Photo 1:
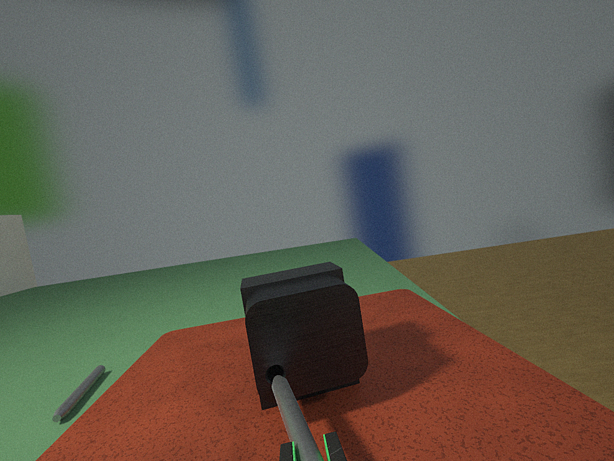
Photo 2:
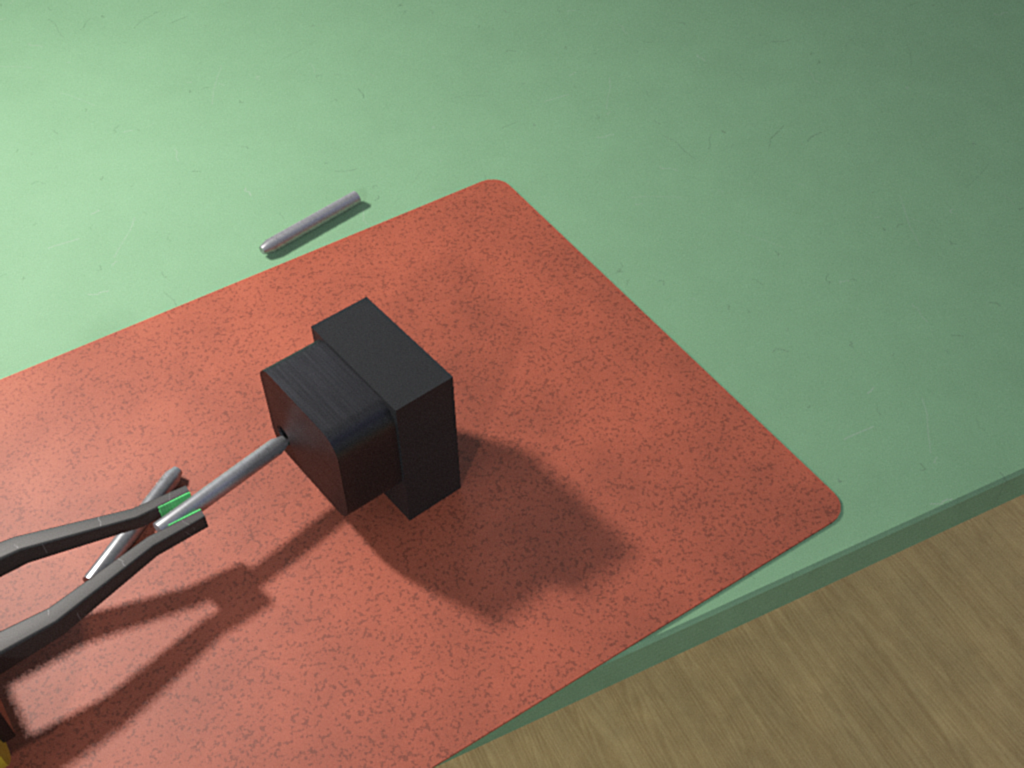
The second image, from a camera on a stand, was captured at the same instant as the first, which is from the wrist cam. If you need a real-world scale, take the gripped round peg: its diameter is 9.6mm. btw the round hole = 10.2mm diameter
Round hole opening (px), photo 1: (275, 374)
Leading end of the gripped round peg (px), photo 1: (277, 380)
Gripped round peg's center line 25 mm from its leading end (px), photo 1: (288, 405)
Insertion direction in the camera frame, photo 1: [-0.18, -0.04, 0.98]
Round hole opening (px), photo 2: (283, 435)
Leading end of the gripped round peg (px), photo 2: (284, 440)
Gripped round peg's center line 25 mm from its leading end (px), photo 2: (246, 468)
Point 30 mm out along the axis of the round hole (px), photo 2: (232, 464)
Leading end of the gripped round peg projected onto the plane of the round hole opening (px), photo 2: (285, 440)
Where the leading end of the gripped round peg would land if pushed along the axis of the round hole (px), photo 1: (277, 379)

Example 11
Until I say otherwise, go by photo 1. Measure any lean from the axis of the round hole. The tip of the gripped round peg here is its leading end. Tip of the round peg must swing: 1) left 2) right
2

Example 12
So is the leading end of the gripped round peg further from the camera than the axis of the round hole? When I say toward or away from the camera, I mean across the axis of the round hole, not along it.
Yes

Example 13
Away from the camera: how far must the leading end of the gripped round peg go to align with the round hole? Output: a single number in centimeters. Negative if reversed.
-0.32

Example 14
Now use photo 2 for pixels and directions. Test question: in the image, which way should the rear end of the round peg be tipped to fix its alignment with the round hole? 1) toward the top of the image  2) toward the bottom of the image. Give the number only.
1

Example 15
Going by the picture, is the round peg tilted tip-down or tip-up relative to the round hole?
tip-up
